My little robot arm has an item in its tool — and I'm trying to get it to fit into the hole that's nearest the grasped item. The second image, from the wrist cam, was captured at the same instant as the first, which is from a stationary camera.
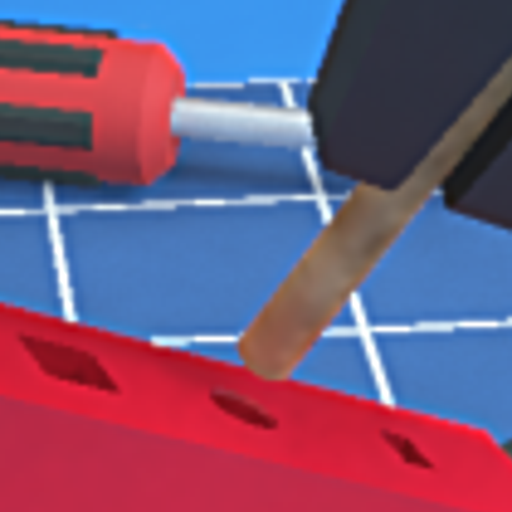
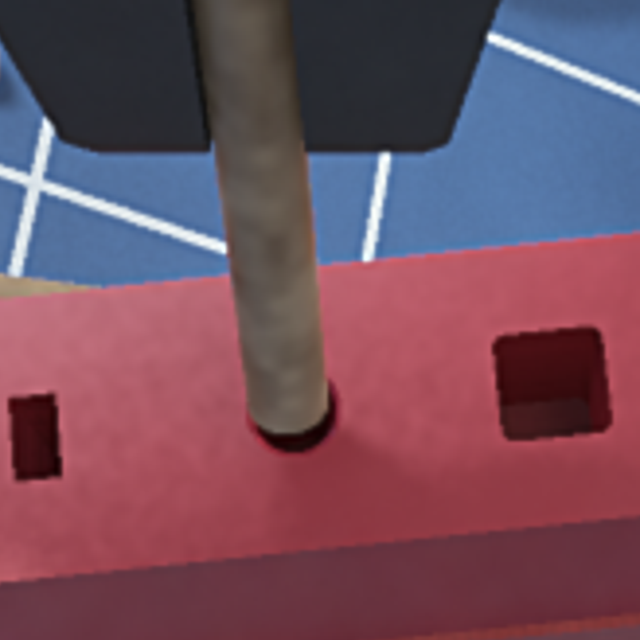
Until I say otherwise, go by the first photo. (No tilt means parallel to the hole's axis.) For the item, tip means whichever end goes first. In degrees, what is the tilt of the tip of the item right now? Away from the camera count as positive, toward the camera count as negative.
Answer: +20°
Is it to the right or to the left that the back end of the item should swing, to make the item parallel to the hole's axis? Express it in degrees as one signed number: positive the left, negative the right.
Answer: 9
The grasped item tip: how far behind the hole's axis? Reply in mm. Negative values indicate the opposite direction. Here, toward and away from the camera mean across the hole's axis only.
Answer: 1
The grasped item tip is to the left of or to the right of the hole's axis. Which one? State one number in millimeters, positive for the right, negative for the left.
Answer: 0
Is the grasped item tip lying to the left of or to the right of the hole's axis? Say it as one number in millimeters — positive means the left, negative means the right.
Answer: 0
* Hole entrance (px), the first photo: [243, 408]
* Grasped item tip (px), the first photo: [263, 357]
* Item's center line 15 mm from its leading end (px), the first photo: [366, 226]
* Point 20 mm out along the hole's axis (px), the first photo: [357, 178]
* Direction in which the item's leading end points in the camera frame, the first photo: [-0.51, 0.67, 0.53]
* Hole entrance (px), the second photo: [293, 410]
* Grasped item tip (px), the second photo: [287, 401]
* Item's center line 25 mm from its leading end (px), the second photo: [252, 76]
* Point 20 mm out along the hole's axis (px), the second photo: [258, 301]
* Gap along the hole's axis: 4 mm
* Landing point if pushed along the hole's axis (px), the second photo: [294, 420]
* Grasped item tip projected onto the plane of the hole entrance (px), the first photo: [240, 404]
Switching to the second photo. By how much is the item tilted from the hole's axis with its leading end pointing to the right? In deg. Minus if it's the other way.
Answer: -7
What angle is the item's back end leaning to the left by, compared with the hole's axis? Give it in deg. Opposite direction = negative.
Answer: -7
